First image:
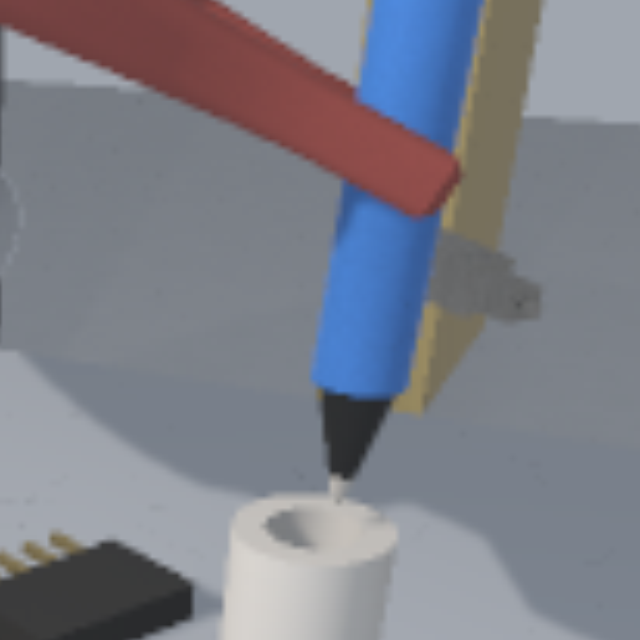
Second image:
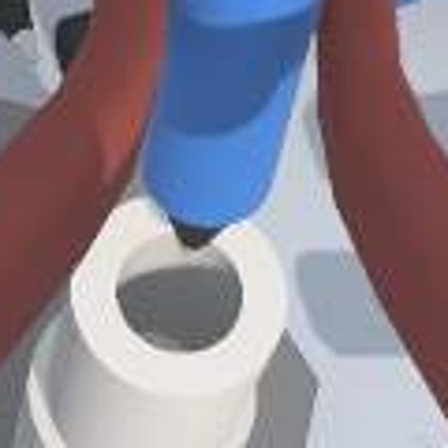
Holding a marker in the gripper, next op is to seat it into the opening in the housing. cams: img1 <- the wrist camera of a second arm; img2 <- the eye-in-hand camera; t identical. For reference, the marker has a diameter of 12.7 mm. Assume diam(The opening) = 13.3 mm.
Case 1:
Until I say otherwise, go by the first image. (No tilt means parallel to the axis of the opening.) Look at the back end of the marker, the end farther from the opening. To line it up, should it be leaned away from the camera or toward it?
Toward it
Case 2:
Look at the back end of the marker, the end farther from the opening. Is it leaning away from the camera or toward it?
Away
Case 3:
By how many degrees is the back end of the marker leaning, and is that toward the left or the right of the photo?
2°, toward the right.
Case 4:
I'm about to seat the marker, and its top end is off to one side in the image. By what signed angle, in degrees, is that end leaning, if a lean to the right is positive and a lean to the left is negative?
2°
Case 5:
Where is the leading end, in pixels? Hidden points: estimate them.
[337, 503]
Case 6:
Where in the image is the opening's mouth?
[313, 528]
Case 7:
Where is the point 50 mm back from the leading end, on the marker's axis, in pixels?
[402, 138]
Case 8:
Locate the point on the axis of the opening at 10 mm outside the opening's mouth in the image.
[321, 464]
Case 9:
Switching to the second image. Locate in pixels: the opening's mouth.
[179, 292]
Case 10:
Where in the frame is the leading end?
[189, 252]
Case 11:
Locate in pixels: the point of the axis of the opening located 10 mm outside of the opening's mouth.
[194, 253]
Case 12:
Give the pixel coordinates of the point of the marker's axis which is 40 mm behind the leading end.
[233, 44]
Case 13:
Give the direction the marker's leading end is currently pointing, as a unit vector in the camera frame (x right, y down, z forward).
[-0.09, 0.55, 0.83]
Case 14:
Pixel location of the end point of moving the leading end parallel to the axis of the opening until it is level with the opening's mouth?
[184, 268]
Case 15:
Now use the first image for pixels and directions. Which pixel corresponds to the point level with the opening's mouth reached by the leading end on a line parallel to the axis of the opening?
[333, 529]
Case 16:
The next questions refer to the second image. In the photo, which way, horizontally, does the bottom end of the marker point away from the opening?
Right
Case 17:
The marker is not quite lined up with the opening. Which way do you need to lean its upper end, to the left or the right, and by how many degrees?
To the right, 4°
